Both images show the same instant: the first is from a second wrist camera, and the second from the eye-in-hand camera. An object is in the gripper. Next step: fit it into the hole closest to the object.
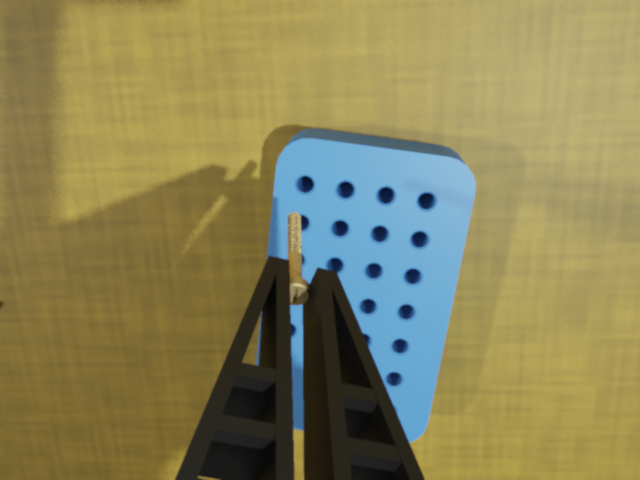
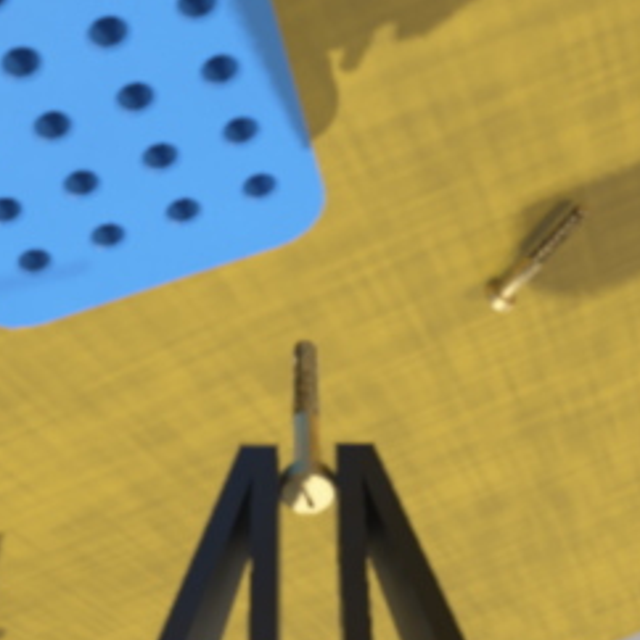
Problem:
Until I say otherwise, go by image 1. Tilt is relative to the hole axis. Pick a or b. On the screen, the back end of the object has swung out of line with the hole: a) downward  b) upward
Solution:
a
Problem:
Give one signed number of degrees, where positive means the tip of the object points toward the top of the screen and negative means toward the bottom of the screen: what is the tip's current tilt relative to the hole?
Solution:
20
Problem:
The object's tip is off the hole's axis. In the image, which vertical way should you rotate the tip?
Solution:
Down
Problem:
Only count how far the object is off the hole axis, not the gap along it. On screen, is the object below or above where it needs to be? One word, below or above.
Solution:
below
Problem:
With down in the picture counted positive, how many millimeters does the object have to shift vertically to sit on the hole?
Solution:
-1 mm
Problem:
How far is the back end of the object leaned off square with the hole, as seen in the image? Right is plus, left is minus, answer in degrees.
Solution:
6°
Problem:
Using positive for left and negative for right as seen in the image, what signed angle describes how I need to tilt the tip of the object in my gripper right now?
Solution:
-6°
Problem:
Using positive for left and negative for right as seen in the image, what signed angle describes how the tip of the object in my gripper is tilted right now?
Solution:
6°
